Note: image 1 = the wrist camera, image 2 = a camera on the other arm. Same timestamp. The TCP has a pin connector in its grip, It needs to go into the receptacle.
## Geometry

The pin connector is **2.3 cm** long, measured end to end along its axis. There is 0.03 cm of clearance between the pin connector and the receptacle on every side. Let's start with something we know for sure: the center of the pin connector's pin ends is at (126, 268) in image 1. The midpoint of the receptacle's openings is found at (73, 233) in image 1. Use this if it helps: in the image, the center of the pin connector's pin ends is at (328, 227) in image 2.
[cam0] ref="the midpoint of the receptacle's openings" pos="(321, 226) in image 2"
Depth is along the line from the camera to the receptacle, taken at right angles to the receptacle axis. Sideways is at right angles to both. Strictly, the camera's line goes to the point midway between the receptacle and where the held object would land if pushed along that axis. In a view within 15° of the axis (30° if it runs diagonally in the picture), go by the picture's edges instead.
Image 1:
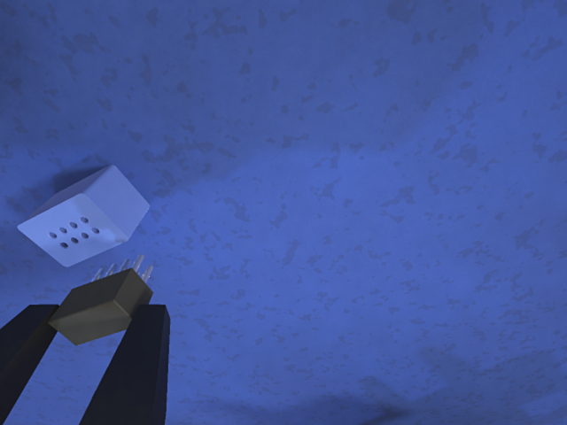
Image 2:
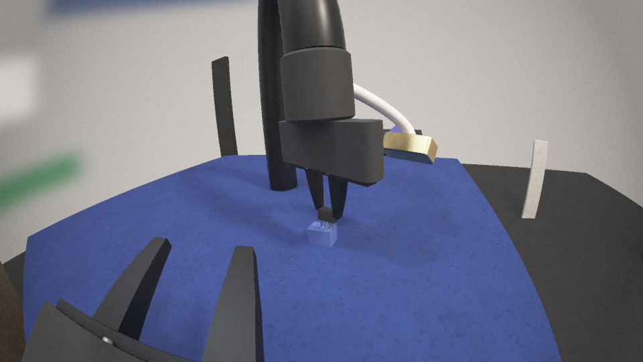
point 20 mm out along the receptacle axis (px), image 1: (35, 275)
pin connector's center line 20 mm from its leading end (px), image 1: (98, 316)
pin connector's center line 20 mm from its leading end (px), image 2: (328, 211)
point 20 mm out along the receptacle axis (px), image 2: (320, 212)
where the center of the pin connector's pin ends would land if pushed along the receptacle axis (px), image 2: (328, 234)
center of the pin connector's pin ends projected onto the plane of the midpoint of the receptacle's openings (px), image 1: (138, 248)
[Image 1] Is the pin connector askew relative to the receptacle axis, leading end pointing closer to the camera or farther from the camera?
farther
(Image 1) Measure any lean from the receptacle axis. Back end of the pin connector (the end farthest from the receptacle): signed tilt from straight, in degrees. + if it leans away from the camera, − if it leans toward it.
-5°
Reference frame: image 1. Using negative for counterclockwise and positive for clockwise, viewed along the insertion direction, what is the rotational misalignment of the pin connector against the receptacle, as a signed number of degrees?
+5°
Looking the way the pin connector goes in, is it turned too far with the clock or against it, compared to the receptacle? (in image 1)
With it
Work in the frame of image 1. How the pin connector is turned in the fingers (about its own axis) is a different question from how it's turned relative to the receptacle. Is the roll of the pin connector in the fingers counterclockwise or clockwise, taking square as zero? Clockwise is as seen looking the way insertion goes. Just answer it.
counterclockwise
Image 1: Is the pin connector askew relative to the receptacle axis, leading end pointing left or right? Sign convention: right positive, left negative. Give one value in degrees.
0
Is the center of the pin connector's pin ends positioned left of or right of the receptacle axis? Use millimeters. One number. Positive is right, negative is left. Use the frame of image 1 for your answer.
20.2
